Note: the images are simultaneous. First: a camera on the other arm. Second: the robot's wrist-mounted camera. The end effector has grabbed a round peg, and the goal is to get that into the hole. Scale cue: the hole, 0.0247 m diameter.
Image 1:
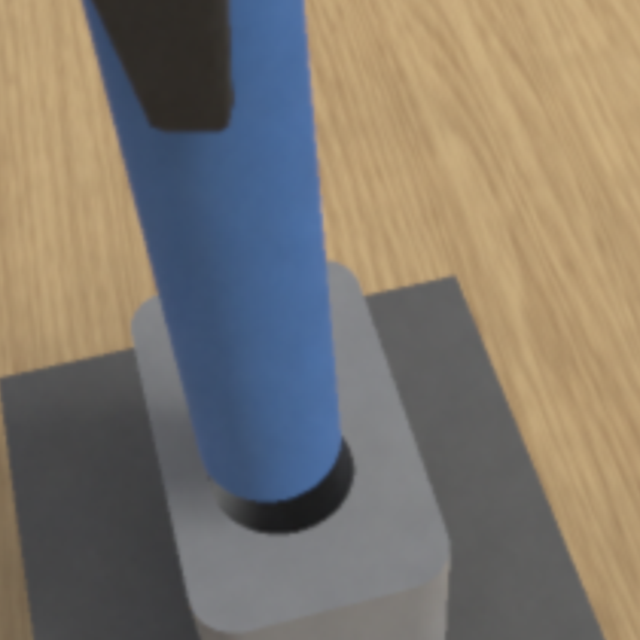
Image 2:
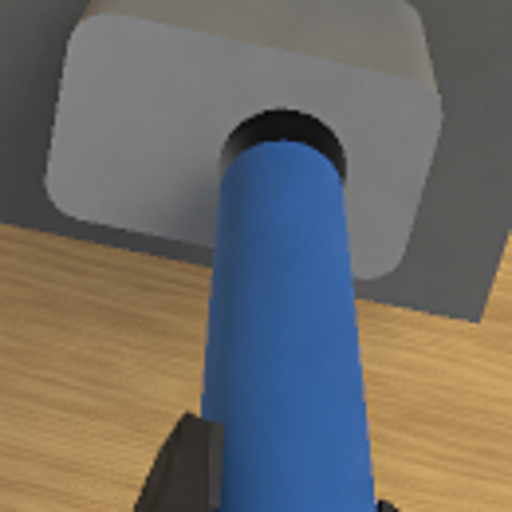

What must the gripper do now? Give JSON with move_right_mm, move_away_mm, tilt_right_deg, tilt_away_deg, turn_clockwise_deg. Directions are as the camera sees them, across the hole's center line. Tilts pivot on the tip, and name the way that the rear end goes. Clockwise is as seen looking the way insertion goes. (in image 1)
{"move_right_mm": 1.1, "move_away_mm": 0.4, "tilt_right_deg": 0, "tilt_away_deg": 2, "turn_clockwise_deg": 0}
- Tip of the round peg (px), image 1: (270, 438)
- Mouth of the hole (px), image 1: (281, 471)
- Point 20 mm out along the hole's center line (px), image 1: (271, 403)
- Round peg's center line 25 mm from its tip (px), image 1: (254, 350)
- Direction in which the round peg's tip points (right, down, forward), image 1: [0.01, 0.55, 0.84]
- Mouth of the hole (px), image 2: (282, 169)
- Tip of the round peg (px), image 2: (281, 198)
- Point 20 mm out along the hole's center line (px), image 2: (279, 213)
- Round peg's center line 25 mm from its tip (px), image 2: (281, 262)
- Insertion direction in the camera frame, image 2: [0.01, -0.44, 0.90]
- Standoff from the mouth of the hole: 10.8 mm
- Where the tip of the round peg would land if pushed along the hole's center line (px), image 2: (282, 174)
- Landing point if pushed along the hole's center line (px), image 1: (275, 474)
